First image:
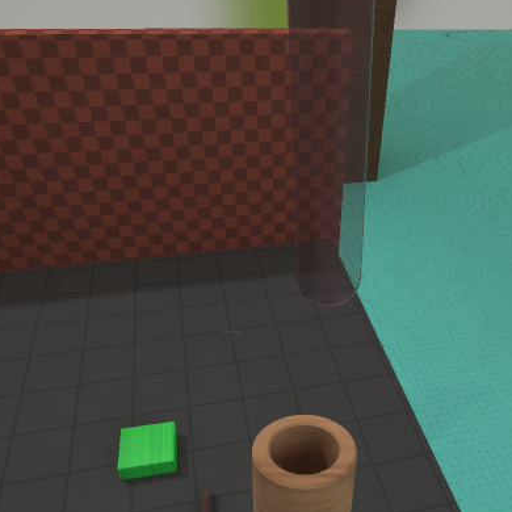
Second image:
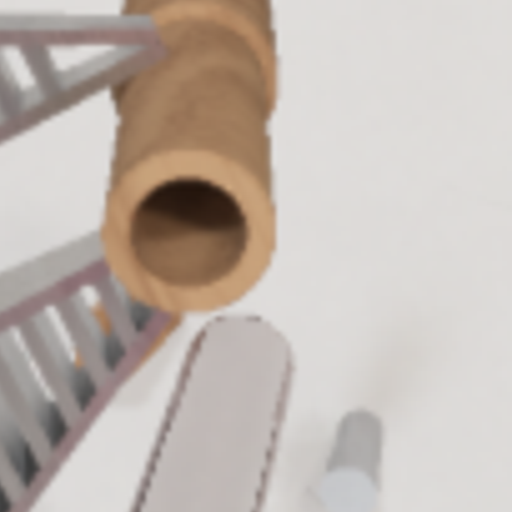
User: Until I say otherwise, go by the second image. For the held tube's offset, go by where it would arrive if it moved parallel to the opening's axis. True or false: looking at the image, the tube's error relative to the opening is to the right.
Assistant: True
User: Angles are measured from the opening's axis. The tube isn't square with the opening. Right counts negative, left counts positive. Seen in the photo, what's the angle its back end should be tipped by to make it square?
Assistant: -8.0°
